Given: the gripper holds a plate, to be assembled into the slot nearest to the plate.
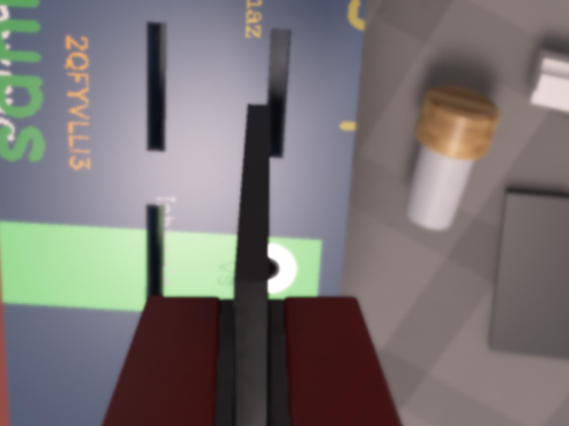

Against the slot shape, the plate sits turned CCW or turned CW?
CCW

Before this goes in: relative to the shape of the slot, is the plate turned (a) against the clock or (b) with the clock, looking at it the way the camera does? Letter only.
a

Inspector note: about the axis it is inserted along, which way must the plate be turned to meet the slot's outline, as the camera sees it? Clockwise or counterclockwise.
clockwise

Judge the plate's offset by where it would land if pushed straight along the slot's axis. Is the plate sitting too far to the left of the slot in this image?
Yes
